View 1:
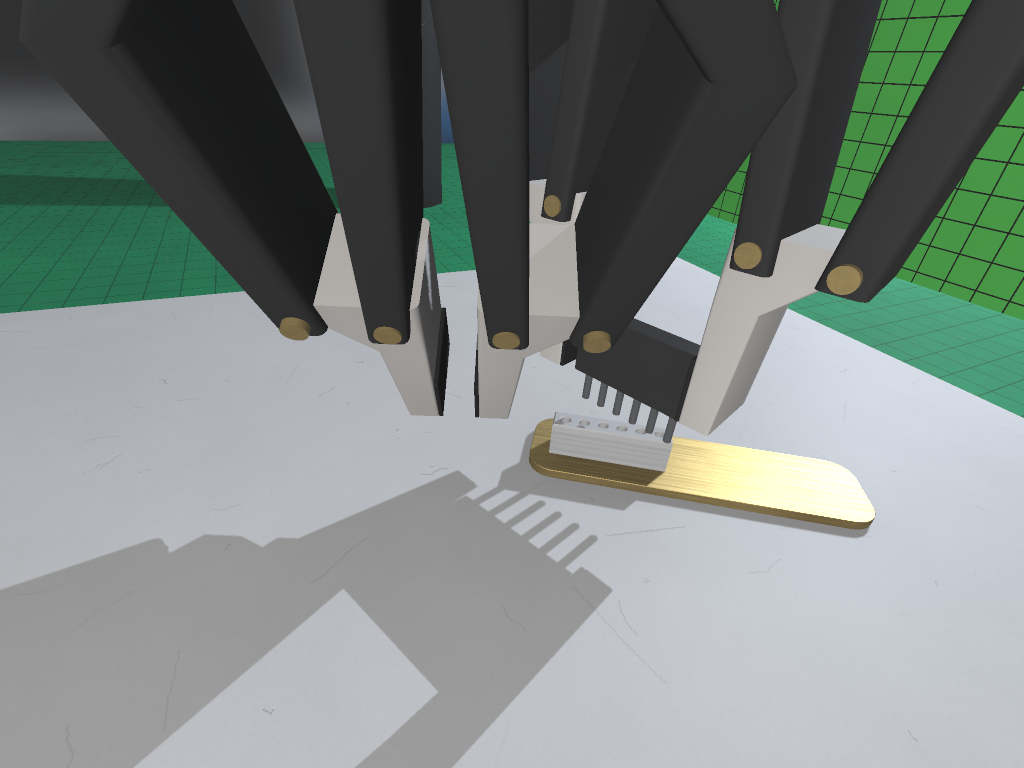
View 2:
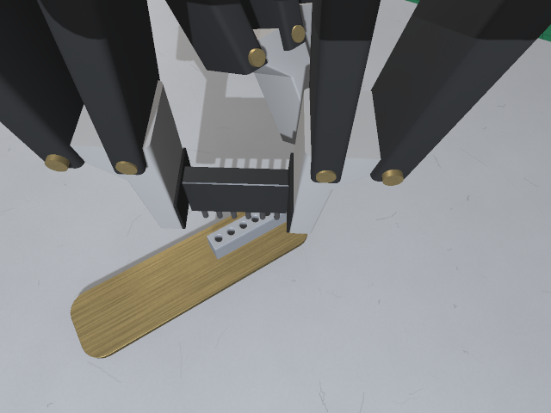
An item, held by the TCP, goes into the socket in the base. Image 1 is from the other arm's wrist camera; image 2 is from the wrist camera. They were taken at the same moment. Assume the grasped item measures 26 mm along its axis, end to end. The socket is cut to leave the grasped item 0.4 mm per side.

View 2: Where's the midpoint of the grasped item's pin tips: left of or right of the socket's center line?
Left

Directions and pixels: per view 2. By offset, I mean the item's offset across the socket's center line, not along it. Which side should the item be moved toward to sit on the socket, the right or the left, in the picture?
right
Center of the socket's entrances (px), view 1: (612, 426)
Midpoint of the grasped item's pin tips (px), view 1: (623, 417)
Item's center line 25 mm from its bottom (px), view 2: (236, 178)

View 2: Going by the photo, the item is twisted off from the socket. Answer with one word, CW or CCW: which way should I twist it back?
CCW

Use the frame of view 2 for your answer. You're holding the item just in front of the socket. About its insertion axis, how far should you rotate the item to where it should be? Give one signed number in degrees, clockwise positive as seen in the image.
-33°
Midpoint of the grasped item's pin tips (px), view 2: (241, 216)
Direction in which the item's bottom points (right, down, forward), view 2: [-0.02, 0.48, 0.87]
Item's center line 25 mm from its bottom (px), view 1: (643, 333)
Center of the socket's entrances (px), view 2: (249, 221)
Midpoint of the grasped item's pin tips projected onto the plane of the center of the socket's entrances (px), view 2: (241, 221)
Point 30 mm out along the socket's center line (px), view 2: (247, 178)
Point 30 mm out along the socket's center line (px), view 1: (632, 326)
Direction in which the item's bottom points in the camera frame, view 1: [-0.07, 0.84, 0.55]
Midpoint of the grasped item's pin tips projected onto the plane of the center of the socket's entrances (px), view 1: (621, 430)

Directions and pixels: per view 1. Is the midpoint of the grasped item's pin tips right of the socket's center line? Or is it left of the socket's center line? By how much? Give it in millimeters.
Right, 3 mm

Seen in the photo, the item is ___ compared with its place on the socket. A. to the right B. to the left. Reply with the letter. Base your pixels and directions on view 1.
A
